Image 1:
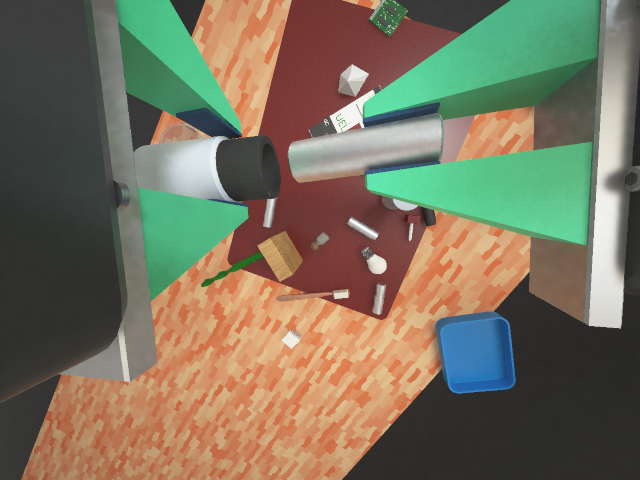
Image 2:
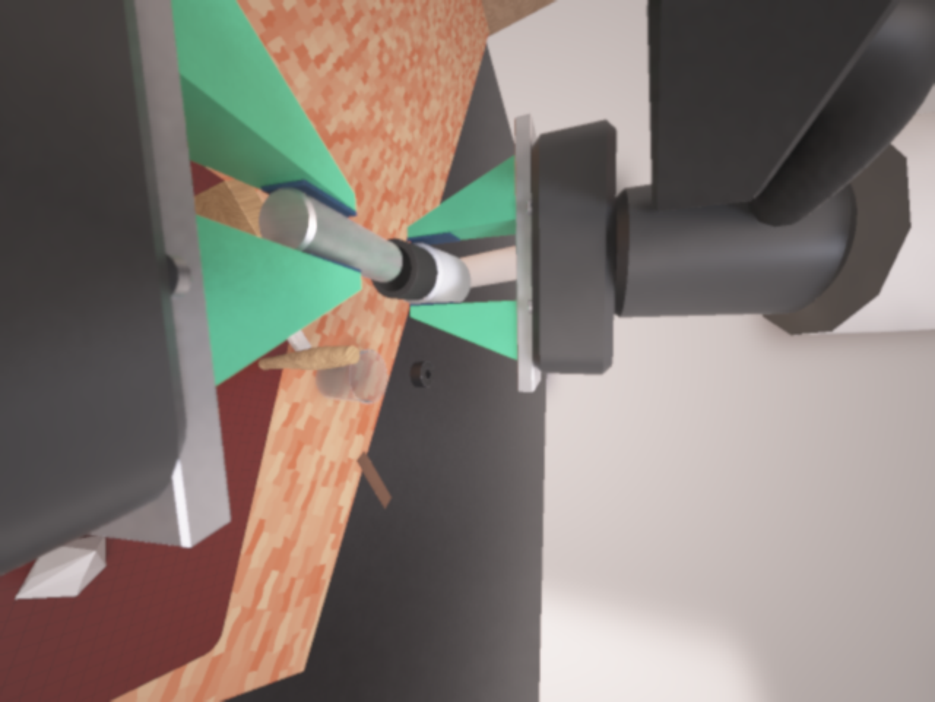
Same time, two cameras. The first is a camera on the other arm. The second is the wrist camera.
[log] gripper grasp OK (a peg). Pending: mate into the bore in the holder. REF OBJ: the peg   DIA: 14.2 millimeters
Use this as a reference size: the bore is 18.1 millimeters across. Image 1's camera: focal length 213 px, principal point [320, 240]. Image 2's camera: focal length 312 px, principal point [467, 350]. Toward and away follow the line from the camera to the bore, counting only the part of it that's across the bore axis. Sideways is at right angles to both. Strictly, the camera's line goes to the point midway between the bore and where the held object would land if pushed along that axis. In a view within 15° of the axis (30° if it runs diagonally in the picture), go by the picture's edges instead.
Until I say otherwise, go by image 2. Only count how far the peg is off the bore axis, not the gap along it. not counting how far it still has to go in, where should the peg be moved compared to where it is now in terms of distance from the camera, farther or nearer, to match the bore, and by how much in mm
farther, 4.4 mm
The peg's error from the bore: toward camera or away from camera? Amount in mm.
Toward camera, 4.4 mm.
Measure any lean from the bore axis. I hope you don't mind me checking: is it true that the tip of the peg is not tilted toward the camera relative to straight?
Yes
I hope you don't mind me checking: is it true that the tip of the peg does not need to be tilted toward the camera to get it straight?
No
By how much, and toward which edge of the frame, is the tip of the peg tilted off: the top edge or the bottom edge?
4° toward the bottom edge
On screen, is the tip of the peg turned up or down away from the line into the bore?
down
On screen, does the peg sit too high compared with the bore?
Yes
